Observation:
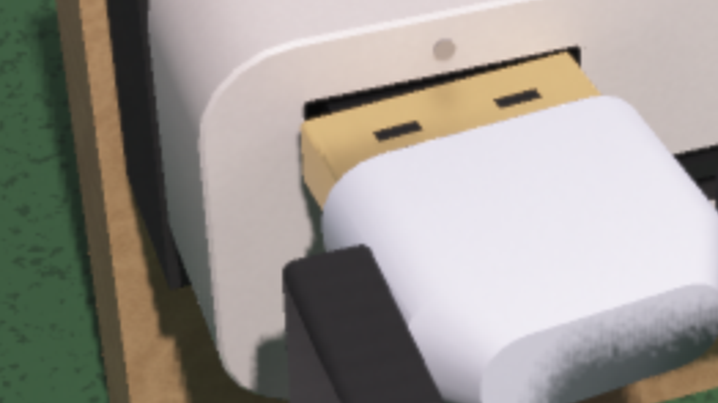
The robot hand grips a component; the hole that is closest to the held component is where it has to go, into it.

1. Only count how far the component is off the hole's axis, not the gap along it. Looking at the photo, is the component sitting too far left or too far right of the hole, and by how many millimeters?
Too far left, 1.1 mm

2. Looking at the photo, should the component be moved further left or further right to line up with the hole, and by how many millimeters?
Further right, 1.1 mm

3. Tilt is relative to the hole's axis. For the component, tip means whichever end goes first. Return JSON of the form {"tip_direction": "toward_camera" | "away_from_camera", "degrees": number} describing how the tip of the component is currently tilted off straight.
{"tip_direction": "toward_camera", "degrees": 2}

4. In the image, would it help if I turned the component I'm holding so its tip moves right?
Yes

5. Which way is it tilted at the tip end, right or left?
left
